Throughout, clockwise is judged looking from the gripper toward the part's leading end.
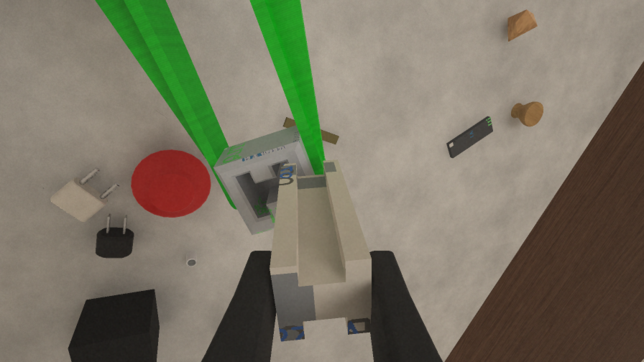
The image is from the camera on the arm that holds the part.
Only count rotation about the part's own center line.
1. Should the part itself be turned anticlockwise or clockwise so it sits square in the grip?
Clockwise

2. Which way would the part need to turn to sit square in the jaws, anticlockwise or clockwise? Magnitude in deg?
3° clockwise
